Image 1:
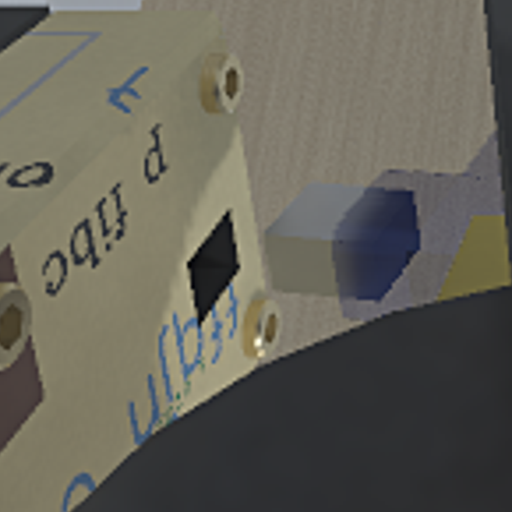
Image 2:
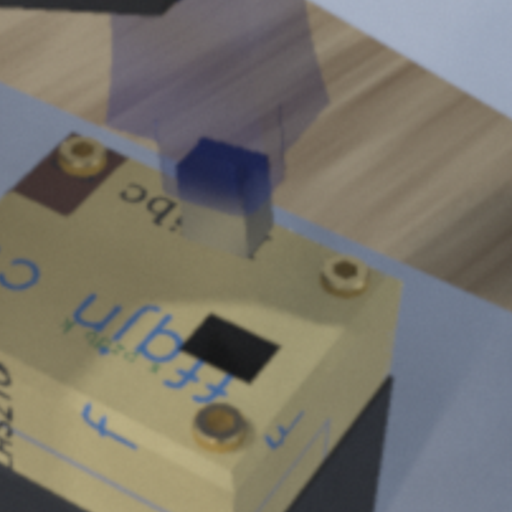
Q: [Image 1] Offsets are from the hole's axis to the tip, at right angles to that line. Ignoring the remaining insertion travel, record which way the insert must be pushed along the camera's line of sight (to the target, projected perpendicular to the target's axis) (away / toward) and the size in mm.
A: Away, 7.9 mm
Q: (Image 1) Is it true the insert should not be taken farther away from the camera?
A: No
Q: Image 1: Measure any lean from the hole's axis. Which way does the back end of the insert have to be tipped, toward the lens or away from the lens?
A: Away from the lens
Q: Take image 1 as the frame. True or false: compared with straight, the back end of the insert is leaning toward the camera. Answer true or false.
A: true
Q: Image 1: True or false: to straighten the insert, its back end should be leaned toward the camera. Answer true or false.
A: false
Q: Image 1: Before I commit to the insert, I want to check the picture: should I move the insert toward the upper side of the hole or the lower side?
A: Move it toward the lower side in the picture.
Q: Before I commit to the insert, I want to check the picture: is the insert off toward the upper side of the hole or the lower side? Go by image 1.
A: It's off toward the upper side in the picture.
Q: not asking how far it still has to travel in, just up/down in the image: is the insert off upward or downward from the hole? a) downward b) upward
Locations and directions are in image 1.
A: b
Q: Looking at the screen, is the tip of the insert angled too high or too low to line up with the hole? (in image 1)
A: Too high
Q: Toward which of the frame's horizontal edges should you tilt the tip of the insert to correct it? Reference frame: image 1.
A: Toward the bottom edge
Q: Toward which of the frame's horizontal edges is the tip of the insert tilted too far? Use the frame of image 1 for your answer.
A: Toward the top edge
